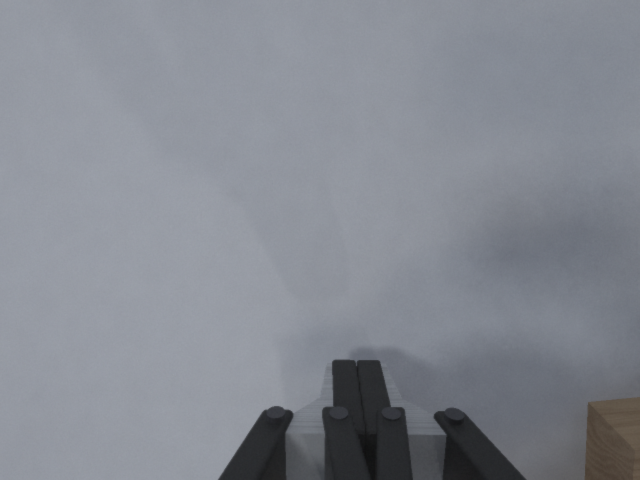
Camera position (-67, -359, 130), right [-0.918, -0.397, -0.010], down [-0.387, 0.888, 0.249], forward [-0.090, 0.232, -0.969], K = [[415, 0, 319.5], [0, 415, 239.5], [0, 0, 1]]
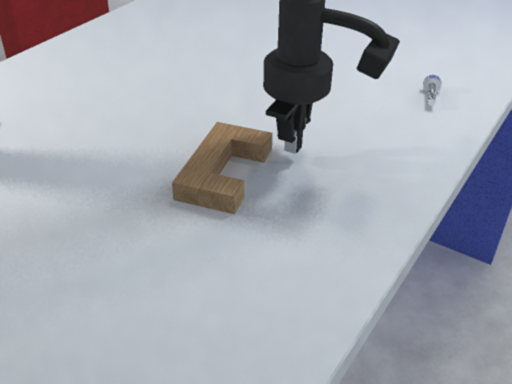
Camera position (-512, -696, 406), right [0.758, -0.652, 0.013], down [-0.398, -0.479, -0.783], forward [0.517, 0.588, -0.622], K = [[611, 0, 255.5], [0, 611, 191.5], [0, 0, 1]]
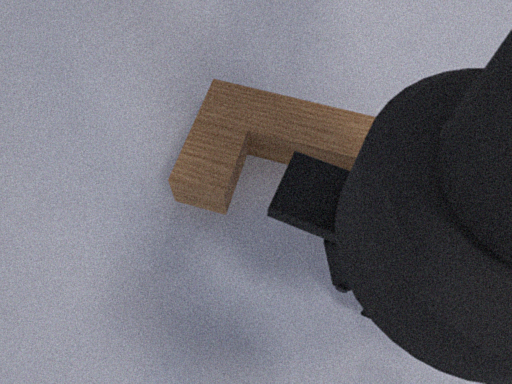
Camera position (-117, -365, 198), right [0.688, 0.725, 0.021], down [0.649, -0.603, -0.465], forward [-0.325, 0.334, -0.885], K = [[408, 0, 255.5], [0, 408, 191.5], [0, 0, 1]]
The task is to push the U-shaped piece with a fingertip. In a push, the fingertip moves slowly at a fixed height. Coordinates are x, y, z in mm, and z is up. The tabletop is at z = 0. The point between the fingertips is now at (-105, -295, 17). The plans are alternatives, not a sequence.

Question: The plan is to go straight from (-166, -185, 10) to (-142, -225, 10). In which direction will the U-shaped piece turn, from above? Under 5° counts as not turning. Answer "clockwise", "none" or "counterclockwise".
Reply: clockwise

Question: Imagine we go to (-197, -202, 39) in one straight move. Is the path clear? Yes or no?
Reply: No

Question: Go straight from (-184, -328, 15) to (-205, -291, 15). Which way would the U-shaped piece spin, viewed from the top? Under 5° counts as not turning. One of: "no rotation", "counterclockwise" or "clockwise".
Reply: clockwise

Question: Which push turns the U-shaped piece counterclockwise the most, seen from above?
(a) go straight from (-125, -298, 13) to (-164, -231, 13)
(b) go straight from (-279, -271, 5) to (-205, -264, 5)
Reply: (a)

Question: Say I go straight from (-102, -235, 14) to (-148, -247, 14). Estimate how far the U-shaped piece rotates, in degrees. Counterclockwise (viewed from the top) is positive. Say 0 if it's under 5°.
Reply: 0

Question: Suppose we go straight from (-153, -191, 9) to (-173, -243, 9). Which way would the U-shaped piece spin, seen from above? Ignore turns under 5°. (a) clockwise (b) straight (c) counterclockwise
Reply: a

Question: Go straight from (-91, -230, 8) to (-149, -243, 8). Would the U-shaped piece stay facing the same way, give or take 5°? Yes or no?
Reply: Yes

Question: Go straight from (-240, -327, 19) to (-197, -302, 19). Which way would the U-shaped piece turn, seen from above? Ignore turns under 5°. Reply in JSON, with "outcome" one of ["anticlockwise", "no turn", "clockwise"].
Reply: {"outcome": "anticlockwise"}

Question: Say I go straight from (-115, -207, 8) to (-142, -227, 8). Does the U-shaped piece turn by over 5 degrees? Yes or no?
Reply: No
